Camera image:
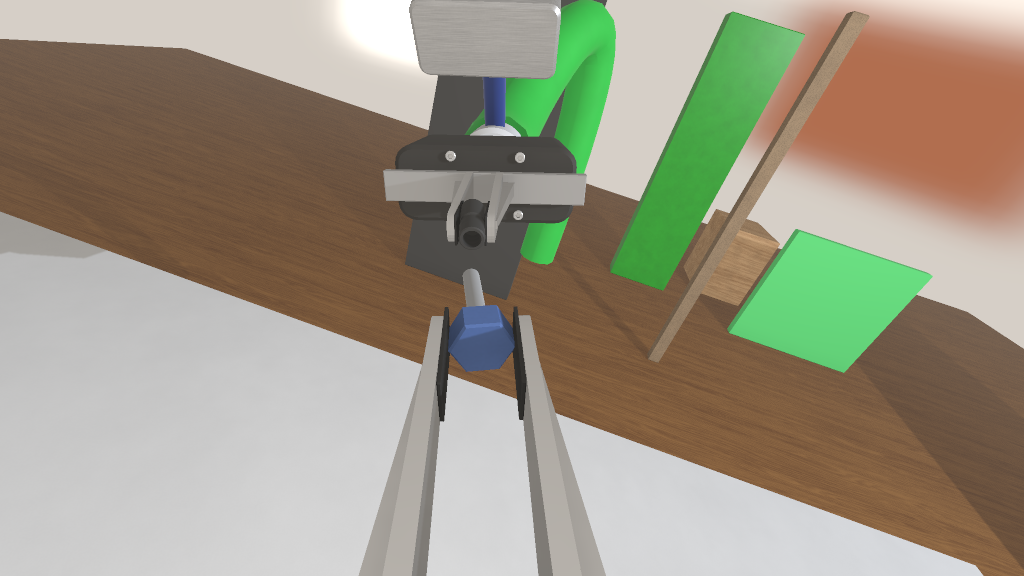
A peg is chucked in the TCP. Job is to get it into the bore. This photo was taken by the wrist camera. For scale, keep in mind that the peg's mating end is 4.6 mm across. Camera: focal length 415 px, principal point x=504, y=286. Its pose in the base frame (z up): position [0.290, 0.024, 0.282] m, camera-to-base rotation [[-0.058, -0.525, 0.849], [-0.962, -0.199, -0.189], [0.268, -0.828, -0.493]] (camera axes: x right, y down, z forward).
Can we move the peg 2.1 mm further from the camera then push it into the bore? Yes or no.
No. Tilt the peg's rear end 6° to the left and 4° further from the camera, pivoting on its leading end. Then make that move, and guide it straight in.

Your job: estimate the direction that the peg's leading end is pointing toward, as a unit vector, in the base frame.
[1.00, 0.09, -0.02]

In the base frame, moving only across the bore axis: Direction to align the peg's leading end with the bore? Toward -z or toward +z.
-z

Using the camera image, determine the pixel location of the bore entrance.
x=471, y=239

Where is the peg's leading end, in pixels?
x=470, y=275

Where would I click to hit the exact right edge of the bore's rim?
x=481, y=239

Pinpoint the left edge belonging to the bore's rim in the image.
x=462, y=238

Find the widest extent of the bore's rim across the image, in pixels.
19

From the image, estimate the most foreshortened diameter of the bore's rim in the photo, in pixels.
17

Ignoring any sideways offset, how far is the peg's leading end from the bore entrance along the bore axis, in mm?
23.8 mm

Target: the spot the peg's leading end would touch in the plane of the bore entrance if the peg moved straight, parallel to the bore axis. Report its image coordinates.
x=472, y=233
